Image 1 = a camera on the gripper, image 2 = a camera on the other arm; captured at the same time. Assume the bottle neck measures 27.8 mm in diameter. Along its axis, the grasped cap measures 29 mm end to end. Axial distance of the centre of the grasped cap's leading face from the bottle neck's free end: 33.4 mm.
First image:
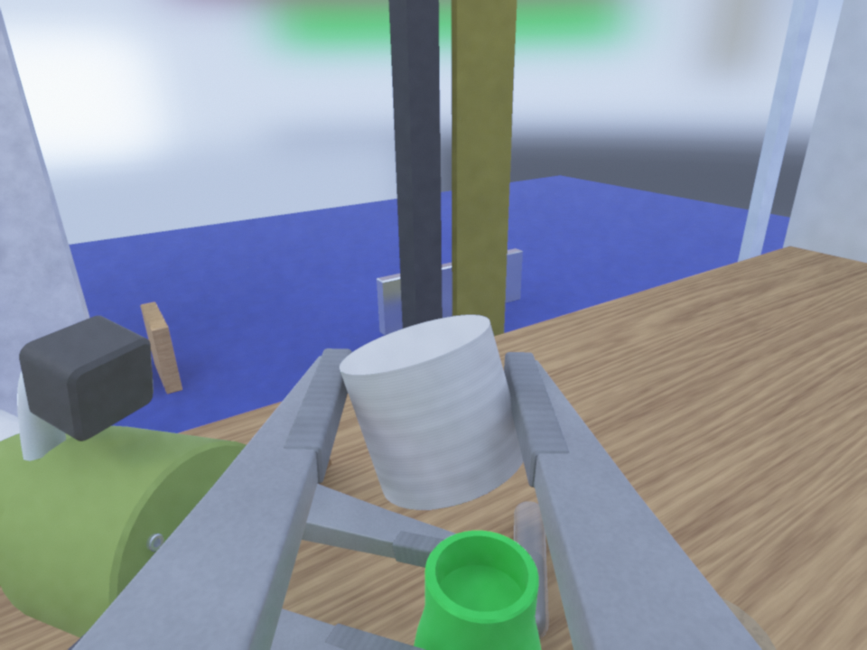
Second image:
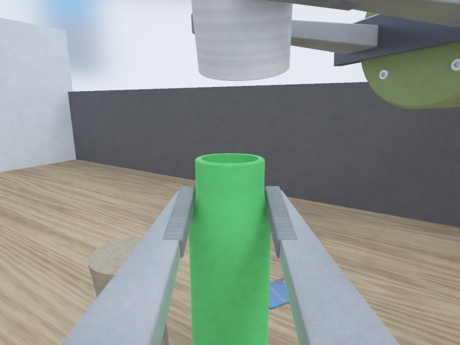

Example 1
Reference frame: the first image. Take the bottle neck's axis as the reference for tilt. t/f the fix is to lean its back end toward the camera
true

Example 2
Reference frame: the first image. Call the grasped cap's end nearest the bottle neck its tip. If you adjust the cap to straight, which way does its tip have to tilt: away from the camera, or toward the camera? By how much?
Away from the camera, 10 degrees

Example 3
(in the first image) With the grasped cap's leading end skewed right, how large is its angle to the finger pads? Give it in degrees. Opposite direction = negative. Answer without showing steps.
+18

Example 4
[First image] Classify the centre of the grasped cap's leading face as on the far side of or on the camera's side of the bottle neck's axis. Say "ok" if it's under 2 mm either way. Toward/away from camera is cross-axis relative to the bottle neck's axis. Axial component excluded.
Camera's side

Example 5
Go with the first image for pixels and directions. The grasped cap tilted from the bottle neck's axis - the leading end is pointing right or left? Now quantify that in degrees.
Right, 18 deg
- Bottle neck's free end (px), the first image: (481, 571)
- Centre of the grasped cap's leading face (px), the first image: (453, 466)
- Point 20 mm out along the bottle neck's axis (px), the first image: (485, 507)
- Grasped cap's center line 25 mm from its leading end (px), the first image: (420, 360)
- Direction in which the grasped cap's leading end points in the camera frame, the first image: [0.29, 0.93, 0.22]
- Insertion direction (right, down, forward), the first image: [0.00, 0.91, 0.42]
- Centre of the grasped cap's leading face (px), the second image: (243, 68)
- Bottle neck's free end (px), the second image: (229, 158)
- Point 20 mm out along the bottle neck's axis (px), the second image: (229, 107)
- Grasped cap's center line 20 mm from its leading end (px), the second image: (241, 4)
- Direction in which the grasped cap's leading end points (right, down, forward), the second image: [0.05, 0.84, 0.53]
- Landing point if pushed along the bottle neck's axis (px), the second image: (242, 160)
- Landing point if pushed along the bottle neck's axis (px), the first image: (450, 577)
